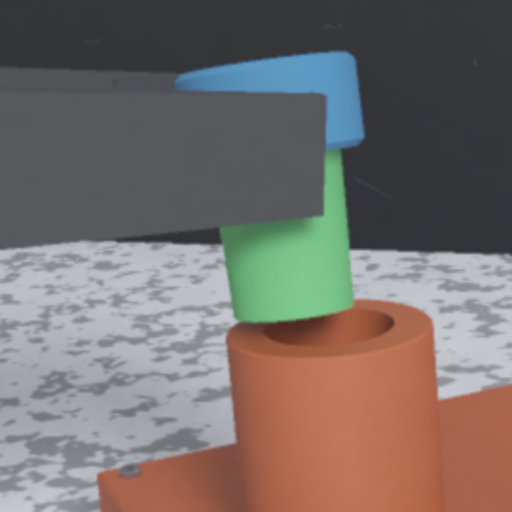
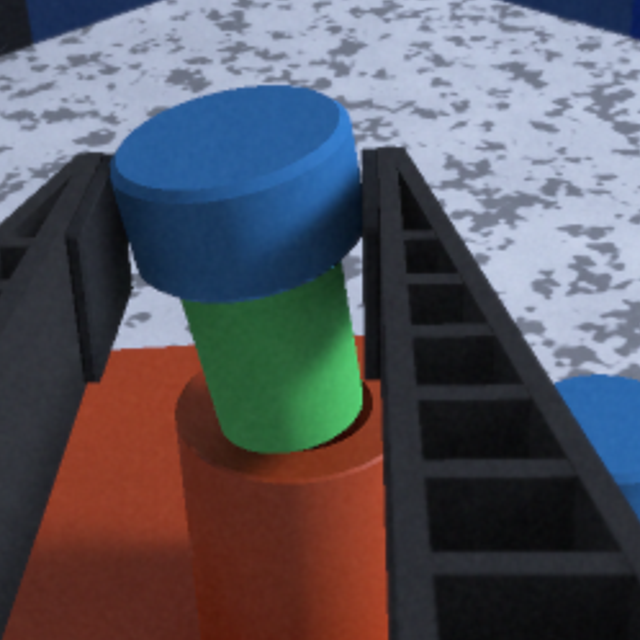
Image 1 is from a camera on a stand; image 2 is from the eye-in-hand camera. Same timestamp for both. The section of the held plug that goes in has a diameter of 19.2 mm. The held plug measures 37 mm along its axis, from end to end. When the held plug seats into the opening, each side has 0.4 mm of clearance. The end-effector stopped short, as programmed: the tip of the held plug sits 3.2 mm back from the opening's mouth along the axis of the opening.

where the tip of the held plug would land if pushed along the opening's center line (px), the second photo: (292, 427)
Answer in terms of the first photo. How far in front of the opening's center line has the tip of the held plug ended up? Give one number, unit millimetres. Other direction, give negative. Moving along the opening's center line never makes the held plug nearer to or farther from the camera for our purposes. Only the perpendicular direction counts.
1.3
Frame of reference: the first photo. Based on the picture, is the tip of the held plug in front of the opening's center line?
yes
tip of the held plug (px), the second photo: (290, 407)
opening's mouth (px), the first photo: (328, 326)
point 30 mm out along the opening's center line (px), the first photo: (312, 130)
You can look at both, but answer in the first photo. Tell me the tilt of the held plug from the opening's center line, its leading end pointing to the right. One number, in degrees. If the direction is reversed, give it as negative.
2.3
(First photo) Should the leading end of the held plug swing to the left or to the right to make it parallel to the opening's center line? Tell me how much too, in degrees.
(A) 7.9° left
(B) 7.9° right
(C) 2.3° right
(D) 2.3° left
D
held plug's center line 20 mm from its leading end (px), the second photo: (258, 269)
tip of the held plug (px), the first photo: (293, 310)
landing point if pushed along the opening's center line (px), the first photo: (295, 331)
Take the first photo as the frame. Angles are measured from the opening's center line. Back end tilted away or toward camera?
away
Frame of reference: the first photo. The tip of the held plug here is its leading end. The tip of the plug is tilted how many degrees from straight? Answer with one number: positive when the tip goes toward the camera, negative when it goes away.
+8.1°
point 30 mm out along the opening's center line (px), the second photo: (285, 193)
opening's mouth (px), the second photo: (295, 403)
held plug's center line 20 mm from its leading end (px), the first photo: (277, 179)
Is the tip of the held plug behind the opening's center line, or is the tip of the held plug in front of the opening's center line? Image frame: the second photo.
in front
